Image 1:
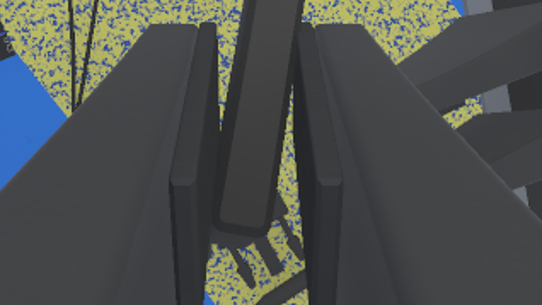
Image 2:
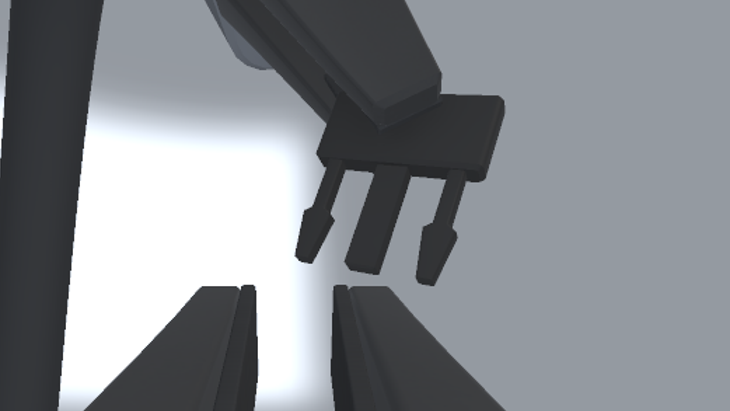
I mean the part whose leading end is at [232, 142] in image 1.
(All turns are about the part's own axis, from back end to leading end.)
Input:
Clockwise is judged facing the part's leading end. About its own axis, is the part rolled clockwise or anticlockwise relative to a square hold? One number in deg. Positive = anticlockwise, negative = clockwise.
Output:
9.1
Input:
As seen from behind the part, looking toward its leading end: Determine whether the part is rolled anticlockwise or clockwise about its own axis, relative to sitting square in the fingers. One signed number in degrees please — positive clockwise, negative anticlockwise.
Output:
9.1
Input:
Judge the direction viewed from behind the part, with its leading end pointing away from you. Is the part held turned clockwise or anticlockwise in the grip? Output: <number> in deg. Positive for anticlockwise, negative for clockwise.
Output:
-9.1
